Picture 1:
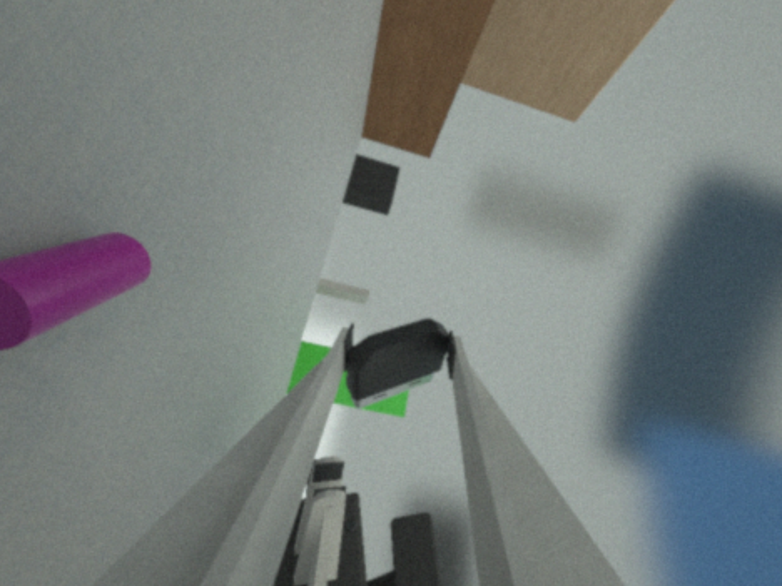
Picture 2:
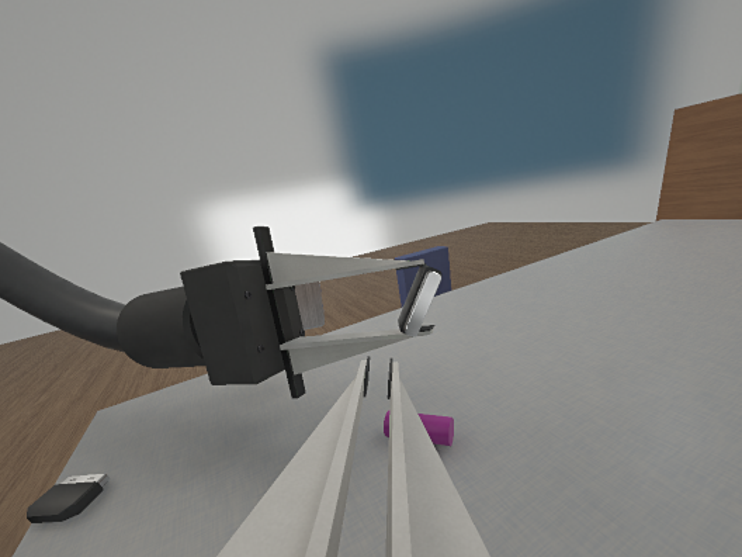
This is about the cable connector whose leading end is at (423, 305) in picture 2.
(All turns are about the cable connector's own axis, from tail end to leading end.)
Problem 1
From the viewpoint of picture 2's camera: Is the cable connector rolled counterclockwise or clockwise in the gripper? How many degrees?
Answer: clockwise, 31 degrees
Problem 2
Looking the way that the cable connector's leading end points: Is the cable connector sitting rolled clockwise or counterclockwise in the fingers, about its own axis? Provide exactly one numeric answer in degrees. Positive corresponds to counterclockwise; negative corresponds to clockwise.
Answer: 31
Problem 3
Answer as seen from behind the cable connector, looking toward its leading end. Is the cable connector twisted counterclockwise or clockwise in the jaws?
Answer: counterclockwise
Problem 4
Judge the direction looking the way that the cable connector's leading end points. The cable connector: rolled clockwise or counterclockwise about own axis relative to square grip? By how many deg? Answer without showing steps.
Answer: counterclockwise, 31 degrees
